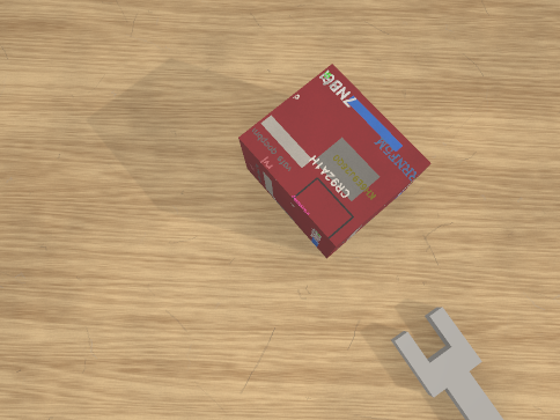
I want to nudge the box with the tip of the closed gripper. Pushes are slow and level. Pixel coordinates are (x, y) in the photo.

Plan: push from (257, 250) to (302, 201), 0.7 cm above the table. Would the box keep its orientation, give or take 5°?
Yes
